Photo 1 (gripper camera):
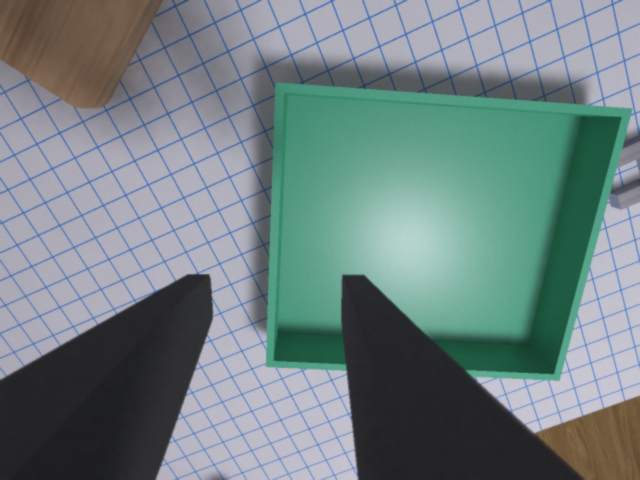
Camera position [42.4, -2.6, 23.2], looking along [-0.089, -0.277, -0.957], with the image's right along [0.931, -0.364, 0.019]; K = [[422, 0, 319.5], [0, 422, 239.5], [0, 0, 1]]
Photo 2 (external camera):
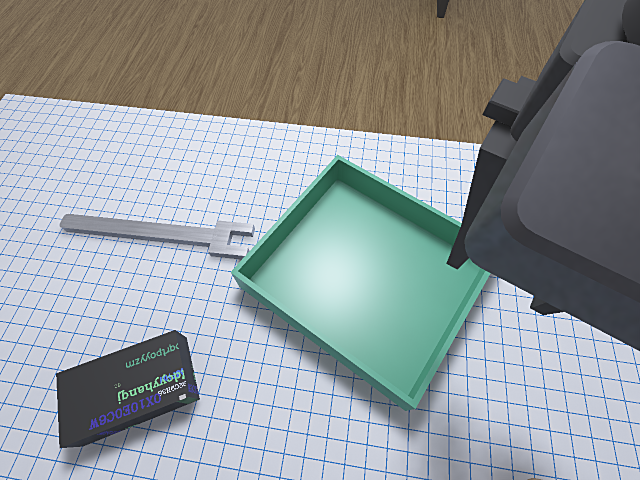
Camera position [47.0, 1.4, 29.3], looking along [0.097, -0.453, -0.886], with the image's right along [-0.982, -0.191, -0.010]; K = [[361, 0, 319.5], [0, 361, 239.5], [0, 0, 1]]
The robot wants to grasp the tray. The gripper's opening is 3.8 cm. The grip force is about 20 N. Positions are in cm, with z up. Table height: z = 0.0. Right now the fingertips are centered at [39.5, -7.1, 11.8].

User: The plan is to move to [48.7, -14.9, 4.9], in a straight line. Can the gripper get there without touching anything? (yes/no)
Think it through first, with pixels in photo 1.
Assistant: Path of the gripper's tip: [276, 295] to [527, 309]
Height above the table: 11.8 cm to 4.9 cm
Nothing is in the way.
Answer: yes

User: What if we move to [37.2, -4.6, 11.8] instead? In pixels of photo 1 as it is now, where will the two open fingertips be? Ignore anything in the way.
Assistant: [98, 249] and [233, 249]

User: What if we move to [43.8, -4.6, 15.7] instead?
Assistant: [316, 187] and [526, 188]

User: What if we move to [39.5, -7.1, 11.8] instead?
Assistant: [212, 297] and [341, 297]

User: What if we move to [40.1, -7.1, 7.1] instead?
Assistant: [250, 242] and [345, 242]

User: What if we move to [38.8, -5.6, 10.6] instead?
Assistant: [178, 247] and [300, 248]

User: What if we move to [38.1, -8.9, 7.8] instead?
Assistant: [222, 304] and [317, 304]

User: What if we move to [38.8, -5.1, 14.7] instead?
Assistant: [111, 287] and [286, 287]

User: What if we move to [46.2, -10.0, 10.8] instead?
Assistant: [447, 290] and [564, 290]
